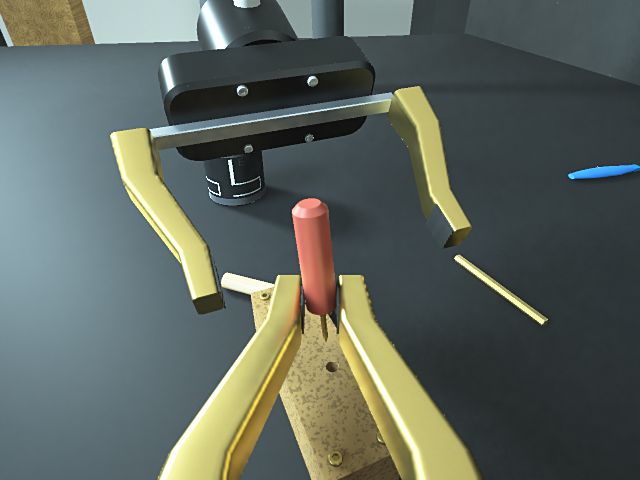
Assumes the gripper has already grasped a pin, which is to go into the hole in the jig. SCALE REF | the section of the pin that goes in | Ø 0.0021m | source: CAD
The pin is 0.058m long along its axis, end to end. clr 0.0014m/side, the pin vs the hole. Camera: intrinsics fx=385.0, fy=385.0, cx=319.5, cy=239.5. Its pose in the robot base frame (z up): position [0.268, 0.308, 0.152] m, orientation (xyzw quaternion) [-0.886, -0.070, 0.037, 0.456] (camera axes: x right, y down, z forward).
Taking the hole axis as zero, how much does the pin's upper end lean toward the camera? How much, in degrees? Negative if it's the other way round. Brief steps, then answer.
If it were straight, the pin would be seen about 40° from end-on
It's seen about 44° from end-on
Its upper end leans 44 - 40 = 4° away from the camera, so its bottom points toward the camera
Answer: -4
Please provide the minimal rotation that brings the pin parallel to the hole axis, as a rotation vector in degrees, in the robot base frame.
[3, 6, 0]
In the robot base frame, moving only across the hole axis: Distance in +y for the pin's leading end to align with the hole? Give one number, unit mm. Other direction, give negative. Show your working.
Move right ≈ 2.5 mm, along [0.99, 0.12, 0.00]
Move away from the camera ≈ -2.6 mm, along [-0.12, 0.99, 0.00]
y: 2.5 × 0.12 + -2.6 × 0.99 = -2.3 mm
Answer: -2.3
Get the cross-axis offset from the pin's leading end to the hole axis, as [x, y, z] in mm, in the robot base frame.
[2.8, -2.2, 0.0]
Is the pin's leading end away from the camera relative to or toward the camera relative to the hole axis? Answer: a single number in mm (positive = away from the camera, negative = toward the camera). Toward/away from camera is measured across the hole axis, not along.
2.6
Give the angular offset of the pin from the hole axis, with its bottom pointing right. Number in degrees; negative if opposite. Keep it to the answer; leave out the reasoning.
6
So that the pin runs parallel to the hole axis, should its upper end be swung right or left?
Right
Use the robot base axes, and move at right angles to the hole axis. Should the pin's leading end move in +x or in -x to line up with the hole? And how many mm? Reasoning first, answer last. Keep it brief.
Move right ≈ 2.5 mm, along [0.99, 0.12, 0.00]
Move away from the camera ≈ -2.6 mm, along [-0.12, 0.99, 0.00]
x: 2.5 × 0.99 + -2.6 × -0.12 = 2.8 mm
Answer: +x, 2.8 mm
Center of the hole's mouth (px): (332, 366)
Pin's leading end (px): (326, 341)
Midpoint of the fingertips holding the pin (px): (320, 289)
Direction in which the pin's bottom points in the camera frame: [0.10, 0.85, 0.52]
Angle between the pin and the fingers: 94°
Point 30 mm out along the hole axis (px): (333, 311)
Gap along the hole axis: 11.3 mm
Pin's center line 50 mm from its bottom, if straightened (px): (327, 231)
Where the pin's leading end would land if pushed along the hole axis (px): (325, 360)
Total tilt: 7°
